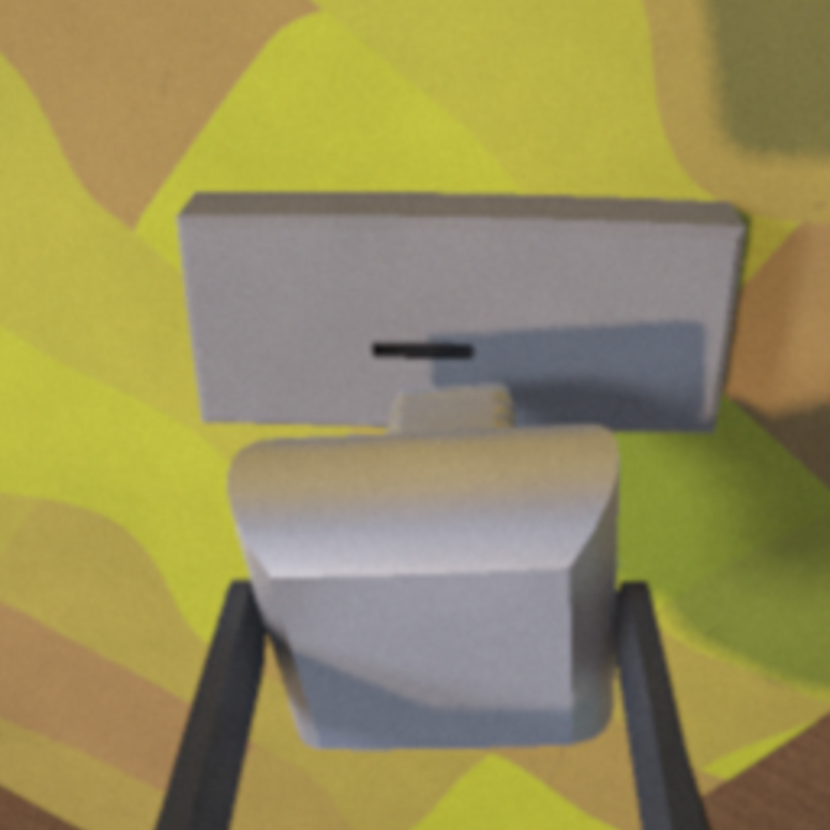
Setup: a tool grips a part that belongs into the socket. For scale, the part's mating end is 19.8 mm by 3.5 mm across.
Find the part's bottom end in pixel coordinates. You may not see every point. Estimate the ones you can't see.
(453, 394)
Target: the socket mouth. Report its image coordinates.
(422, 350)
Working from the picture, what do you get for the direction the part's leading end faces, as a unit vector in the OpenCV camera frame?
[0.03, -0.52, 0.85]
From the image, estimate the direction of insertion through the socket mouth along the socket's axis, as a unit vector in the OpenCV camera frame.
[0.01, -0.50, 0.87]
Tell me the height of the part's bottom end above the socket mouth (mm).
13.0 mm
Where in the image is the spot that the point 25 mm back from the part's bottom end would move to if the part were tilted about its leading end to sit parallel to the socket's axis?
(449, 475)
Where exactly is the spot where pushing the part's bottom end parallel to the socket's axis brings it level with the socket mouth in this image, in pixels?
(455, 358)
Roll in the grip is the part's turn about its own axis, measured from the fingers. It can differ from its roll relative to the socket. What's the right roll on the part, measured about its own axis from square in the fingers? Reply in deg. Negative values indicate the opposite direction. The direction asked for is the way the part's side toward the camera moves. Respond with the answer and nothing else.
-4
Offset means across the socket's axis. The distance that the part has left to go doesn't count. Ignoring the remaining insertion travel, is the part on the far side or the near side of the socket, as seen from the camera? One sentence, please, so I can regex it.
It is on the far side.
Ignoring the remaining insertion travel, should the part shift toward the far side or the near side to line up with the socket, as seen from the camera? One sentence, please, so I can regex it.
It should shift toward the near side.
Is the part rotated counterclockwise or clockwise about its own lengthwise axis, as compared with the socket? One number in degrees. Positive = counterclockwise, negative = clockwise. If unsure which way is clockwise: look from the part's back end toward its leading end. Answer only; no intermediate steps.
5
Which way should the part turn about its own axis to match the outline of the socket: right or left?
Right
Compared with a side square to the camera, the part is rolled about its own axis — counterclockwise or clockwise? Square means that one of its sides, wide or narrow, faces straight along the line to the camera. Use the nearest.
Counterclockwise
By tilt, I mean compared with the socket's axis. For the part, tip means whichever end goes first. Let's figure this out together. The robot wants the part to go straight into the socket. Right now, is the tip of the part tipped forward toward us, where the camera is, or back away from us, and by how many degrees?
Forward toward us, 2 degrees.
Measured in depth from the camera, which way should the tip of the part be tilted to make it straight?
Away from the camera
